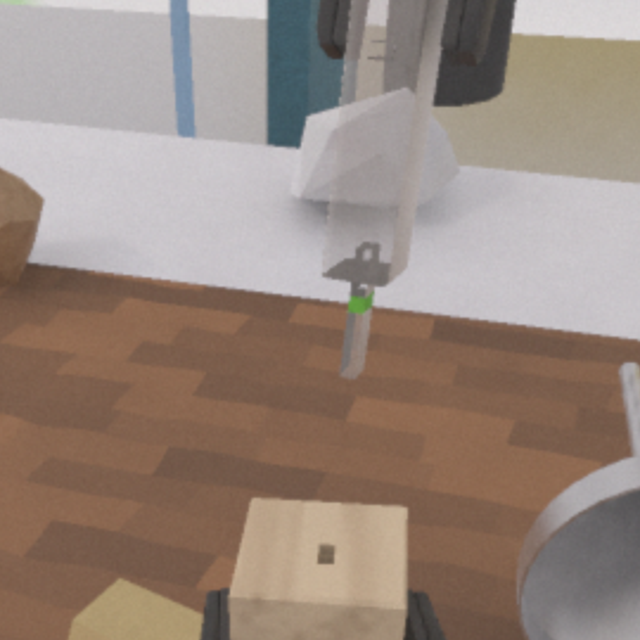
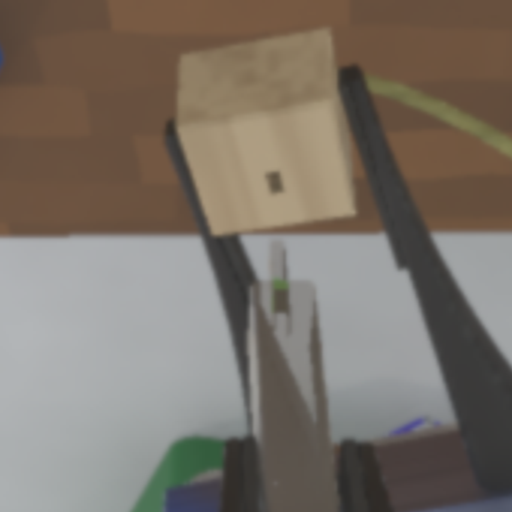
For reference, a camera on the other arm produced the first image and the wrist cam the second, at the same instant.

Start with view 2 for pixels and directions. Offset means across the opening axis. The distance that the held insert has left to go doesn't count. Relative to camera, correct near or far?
Far
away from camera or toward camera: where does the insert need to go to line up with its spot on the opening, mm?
away from camera, 9.1 mm
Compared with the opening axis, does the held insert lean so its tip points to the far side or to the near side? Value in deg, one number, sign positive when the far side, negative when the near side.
8
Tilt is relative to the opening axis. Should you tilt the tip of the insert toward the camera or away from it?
toward
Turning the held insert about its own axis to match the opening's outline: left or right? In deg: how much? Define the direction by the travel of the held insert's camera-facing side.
Unclear from this view: probably between 38° left and 9° left. A closer look or another angle would help.
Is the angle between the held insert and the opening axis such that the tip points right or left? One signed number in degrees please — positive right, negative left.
-3
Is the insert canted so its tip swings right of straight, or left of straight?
Left
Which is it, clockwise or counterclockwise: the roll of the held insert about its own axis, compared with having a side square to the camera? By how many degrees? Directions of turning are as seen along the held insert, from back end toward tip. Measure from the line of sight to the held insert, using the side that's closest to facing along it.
Unclear from this view: probably between 37° clockwise and 3° clockwise. I'd look again from closer, or from another side.
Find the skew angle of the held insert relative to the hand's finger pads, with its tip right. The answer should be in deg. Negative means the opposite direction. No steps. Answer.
-2
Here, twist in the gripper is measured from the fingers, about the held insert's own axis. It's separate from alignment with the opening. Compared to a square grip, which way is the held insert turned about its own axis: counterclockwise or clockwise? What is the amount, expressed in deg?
Can't tell exactly from this view: somewhere between 10° clockwise and 19° counterclockwise. A closer look or another angle would help.
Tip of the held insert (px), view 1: x=351, y=373
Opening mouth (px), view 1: x=326, y=554
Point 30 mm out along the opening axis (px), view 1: x=336, y=348
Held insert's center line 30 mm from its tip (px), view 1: x=386, y=115
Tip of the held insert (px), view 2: x=276, y=250
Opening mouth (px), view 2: x=274, y=182
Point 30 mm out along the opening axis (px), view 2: x=276, y=335
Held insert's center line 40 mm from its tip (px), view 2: x=293, y=474
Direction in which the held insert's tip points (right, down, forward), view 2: [-0.01, -0.75, 0.66]
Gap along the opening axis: 22.5 mm
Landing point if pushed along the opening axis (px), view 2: x=275, y=137
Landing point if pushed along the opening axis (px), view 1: x=342, y=518
